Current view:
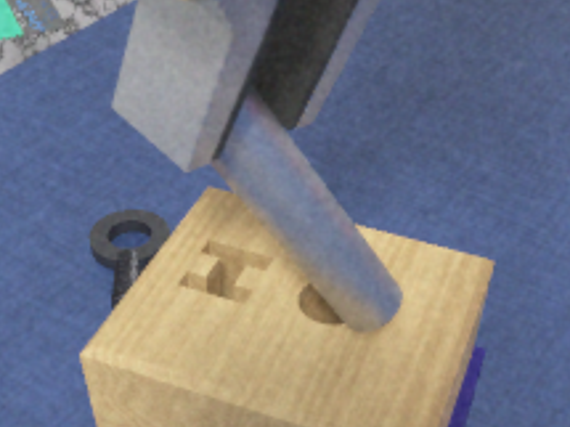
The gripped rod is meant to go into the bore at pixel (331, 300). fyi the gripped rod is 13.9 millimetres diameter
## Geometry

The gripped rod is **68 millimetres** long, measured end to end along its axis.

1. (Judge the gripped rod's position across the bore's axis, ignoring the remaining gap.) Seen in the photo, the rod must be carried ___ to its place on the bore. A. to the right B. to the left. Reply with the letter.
B
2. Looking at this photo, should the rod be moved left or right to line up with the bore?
It should be moved left.
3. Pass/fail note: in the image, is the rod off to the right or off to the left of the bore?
Off to the right
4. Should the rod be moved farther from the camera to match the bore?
Yes
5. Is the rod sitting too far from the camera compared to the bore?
No
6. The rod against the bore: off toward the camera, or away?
toward the camera
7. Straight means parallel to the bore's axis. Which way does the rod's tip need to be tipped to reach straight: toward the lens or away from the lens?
Toward the lens, by 6.0°.
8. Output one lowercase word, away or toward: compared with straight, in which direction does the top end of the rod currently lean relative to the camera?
toward
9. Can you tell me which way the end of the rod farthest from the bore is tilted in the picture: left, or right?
Left
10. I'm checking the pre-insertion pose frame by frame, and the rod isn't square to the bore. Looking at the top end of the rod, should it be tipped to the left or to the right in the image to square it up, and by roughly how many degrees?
To the right, about 32.2°
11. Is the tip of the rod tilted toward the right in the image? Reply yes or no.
yes
